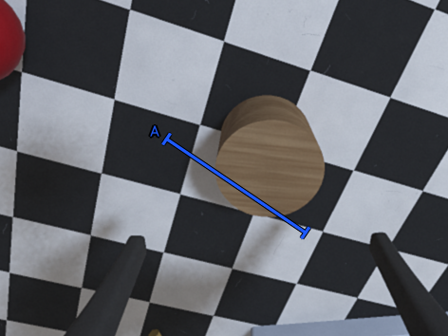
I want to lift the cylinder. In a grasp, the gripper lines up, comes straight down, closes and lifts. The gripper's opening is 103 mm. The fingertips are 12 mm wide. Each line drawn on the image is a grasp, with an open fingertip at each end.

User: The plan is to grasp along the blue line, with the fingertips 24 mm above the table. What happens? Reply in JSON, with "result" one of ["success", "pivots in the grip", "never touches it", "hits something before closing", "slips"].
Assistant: {"result": "slips"}
